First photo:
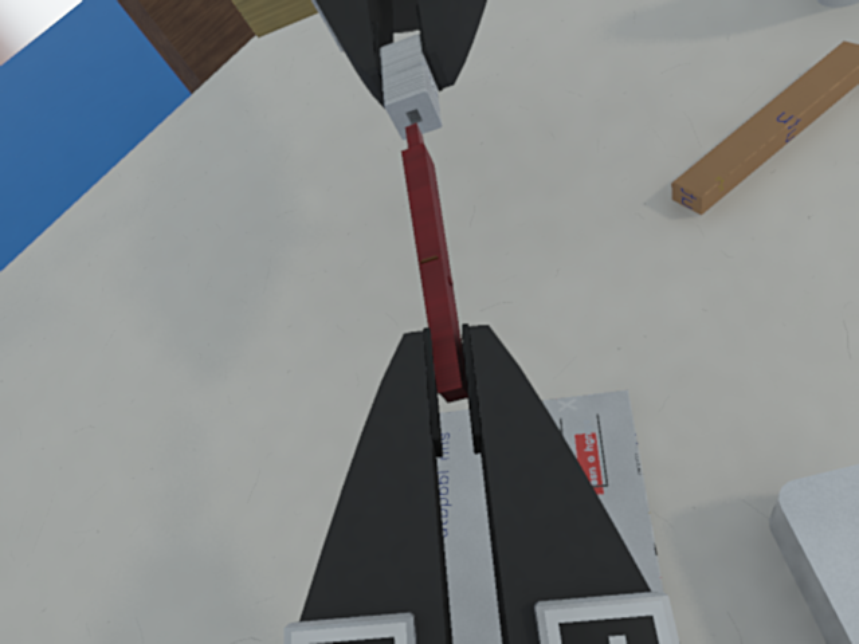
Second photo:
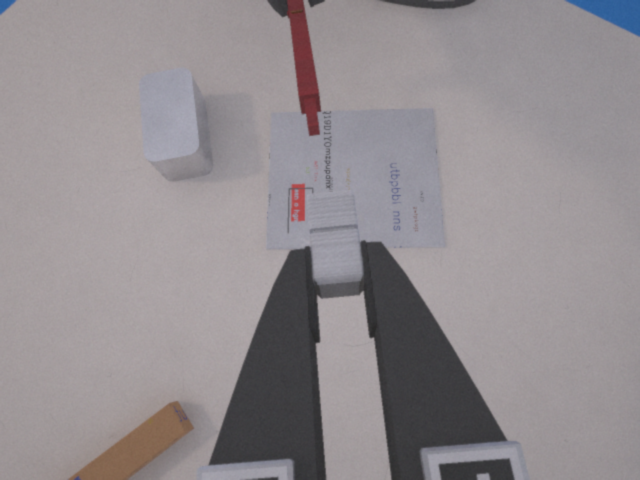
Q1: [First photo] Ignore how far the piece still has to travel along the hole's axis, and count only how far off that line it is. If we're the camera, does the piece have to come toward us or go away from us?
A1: away from us
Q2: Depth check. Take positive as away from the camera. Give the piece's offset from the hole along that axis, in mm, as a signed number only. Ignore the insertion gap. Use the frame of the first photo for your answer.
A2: -11
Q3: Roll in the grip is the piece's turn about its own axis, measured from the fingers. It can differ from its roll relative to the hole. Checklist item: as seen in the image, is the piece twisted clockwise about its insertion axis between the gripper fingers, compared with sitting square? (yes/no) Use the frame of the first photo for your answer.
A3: No
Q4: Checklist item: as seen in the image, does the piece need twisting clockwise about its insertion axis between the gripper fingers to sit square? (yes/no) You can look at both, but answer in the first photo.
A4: Yes
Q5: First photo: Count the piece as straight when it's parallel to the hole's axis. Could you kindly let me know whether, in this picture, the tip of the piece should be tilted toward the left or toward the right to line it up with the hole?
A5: The tip should be tilted toward the right.
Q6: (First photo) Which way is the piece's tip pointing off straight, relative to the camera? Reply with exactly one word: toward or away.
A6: away
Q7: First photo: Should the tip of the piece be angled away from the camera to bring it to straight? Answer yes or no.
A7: no
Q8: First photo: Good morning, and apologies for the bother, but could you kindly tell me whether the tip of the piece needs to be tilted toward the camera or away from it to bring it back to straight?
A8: Toward
